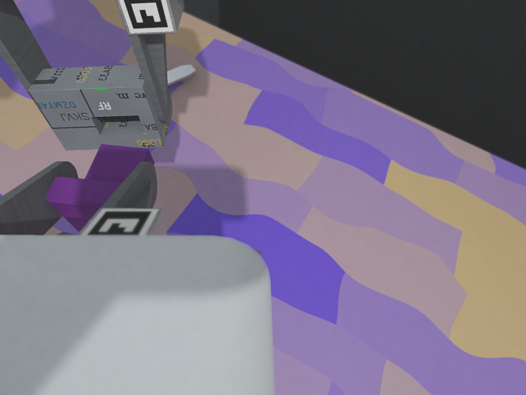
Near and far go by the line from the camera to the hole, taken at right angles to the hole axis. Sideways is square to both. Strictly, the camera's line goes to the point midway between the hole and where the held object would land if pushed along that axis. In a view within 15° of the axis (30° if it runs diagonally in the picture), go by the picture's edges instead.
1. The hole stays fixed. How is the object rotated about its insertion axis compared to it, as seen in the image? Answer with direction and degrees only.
clockwise 3 degrees
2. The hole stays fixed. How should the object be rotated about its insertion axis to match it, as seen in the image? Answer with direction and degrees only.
counterclockwise 3 degrees
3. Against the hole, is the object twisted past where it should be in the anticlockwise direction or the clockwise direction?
clockwise
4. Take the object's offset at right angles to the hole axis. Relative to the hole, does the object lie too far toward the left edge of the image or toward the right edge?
It lies too far toward the right edge.
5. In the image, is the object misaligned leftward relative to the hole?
No
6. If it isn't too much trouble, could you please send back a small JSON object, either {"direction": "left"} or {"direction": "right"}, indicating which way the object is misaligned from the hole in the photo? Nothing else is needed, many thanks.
{"direction": "right"}
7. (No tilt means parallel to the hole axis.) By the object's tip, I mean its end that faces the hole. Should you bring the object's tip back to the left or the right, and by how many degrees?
The left, 2°
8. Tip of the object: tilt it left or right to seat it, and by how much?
Left by 2°
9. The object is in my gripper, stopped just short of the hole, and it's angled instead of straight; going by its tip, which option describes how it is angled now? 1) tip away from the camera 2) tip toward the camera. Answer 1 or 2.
2
